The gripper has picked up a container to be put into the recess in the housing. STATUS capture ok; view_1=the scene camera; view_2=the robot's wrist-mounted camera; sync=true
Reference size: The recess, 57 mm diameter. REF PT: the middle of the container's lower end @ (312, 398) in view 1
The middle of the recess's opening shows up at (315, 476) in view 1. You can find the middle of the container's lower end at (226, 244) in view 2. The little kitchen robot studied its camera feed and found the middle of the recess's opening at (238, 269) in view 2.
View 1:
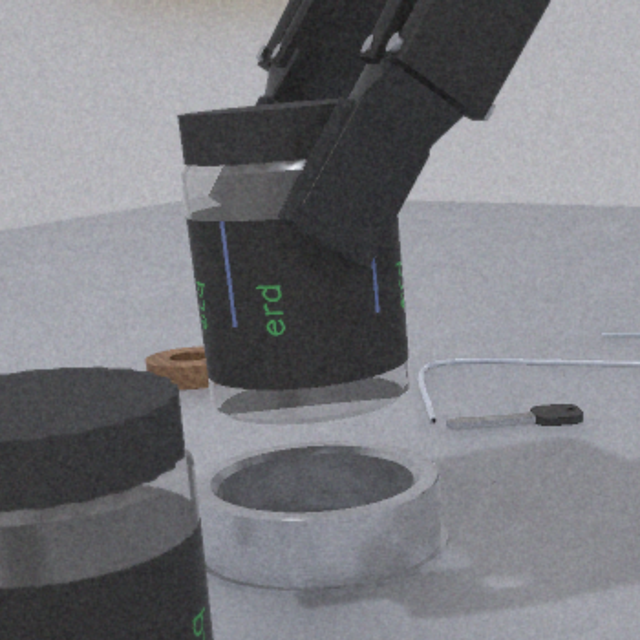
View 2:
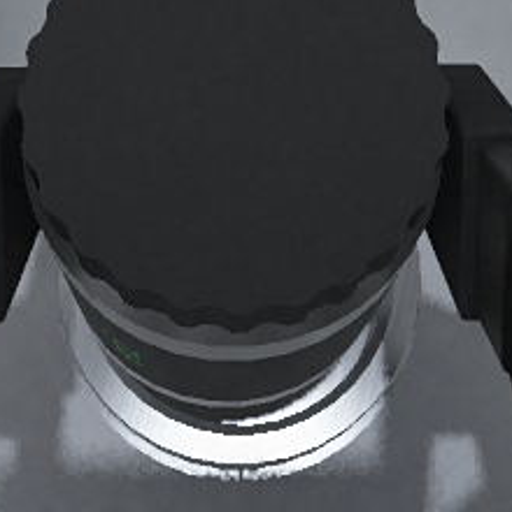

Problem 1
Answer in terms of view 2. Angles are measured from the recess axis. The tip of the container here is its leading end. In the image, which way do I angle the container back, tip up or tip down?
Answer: Tip up
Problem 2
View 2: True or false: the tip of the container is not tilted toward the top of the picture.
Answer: True
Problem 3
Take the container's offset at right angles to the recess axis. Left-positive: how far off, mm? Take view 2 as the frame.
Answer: 2.2 mm
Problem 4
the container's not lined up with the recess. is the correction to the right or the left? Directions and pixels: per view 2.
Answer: to the right
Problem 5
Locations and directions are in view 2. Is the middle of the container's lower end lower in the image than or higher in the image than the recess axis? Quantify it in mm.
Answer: higher, 0.2 mm
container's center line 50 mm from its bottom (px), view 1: (292, 215)
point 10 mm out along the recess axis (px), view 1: (313, 443)
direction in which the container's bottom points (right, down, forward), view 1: [0.08, 0.93, 0.37]
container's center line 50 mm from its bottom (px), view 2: (231, 161)
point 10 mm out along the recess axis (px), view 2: (239, 260)
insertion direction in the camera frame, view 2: [0.00, 0.42, 0.91]
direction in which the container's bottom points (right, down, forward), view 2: [-0.01, 0.45, 0.89]
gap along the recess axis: 23.7 mm
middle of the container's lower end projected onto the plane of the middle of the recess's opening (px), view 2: (227, 268)
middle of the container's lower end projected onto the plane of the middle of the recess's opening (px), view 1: (317, 478)
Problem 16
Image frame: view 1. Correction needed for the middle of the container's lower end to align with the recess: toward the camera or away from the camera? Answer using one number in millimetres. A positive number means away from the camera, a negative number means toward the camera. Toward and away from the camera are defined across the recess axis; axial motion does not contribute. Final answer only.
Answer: +2.2
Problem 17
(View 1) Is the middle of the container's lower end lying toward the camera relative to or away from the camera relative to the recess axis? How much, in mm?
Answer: toward, 2.2 mm
